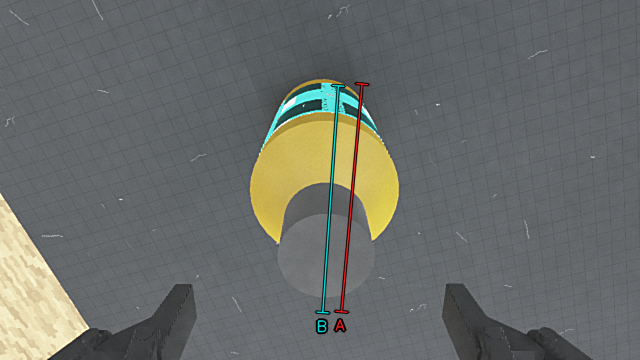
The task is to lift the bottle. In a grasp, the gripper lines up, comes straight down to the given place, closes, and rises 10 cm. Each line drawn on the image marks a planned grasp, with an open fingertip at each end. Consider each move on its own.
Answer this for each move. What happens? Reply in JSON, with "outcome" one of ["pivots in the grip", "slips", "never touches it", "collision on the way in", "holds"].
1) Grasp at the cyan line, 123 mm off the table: {"outcome": "holds"}
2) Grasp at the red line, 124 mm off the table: {"outcome": "holds"}
